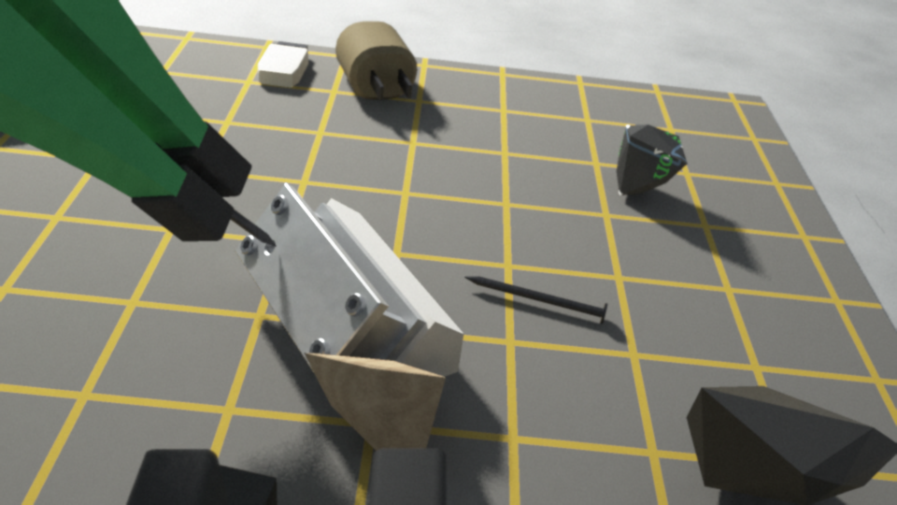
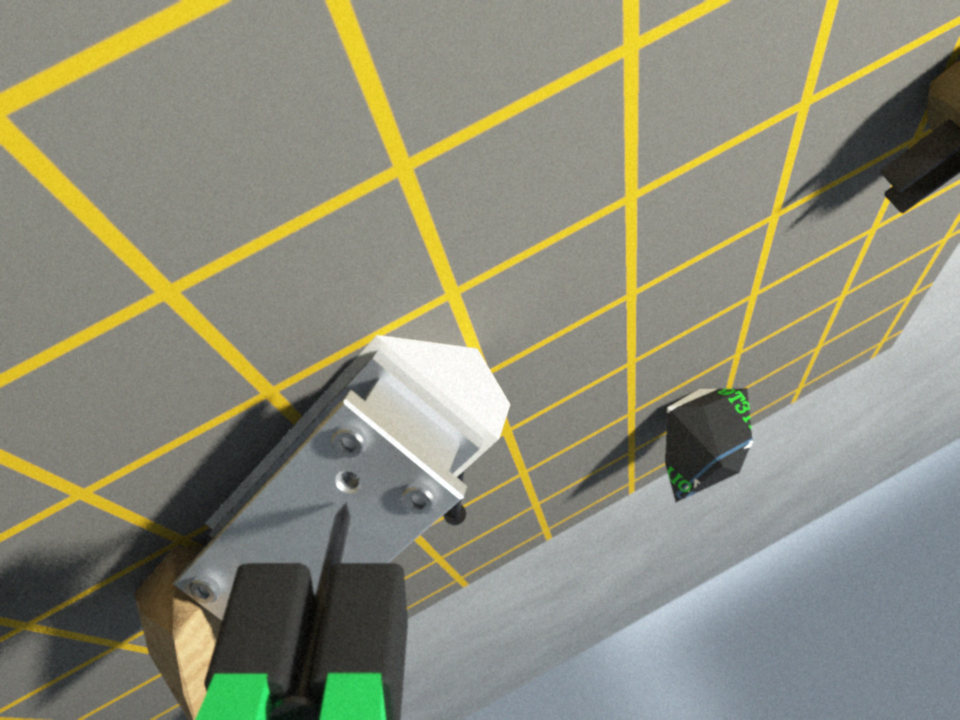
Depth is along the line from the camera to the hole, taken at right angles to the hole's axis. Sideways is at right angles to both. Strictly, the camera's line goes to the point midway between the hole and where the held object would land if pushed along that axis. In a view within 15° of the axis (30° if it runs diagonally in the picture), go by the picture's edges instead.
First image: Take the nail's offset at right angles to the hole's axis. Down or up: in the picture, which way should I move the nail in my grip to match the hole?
down
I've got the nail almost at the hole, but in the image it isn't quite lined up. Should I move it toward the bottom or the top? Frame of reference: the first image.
bottom
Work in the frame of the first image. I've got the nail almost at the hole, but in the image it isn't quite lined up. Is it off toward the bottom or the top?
top
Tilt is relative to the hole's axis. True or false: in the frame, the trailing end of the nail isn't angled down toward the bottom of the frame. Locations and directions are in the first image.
True
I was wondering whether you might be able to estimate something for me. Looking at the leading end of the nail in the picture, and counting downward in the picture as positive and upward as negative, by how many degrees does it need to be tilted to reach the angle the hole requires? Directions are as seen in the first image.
-10°
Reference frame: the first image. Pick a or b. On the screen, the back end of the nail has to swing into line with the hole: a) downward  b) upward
a
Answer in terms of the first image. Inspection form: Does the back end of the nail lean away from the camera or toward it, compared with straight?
The back end leans 4° away from the camera.
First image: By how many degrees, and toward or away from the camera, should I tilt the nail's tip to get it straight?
4 degrees, away from the camera.
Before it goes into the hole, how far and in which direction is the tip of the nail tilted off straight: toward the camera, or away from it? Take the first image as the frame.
4° toward the camera
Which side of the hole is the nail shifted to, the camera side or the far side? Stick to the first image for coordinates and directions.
The camera side, 3.8 mm.
